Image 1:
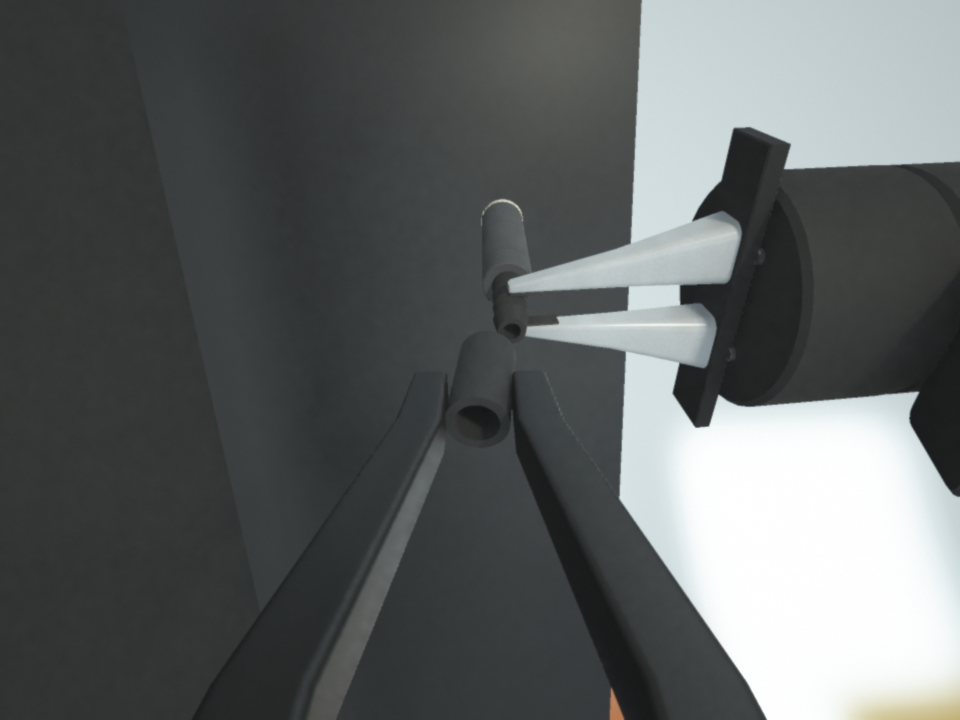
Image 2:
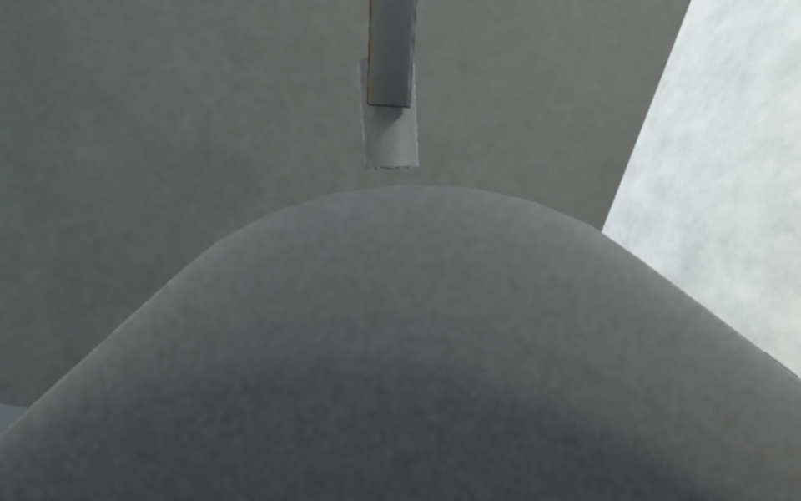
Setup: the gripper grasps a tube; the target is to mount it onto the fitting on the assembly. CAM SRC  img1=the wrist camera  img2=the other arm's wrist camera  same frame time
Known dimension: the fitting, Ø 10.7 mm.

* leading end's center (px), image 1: [487, 354]
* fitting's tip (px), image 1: [511, 331]
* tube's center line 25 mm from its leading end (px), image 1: [479, 411]
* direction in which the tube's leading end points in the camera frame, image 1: [0.10, -0.57, 0.82]
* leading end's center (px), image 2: [391, 168]
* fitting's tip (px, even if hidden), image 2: [401, 199]
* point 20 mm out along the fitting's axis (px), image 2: [398, 126]
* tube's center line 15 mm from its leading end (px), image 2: [388, 115]
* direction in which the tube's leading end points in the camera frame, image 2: [0.05, 0.98, 0.18]
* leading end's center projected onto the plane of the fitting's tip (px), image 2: [393, 196]
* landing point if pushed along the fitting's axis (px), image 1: [487, 338]

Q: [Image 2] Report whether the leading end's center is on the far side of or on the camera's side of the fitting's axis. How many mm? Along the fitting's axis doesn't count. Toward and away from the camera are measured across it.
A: far side, 7.1 mm

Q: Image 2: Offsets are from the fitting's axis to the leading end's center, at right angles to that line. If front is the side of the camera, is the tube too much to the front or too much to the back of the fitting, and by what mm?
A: Too much to the back, 7.1 mm.

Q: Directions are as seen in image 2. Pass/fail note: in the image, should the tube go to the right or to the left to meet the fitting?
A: To the right

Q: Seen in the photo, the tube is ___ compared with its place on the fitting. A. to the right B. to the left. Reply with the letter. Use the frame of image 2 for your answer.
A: B

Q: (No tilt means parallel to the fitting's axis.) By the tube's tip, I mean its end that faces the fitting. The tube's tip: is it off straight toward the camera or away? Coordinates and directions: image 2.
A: Toward, by 6°.

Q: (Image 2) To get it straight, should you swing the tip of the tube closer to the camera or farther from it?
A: farther

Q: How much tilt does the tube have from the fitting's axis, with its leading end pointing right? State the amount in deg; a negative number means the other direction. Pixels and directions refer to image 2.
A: 0
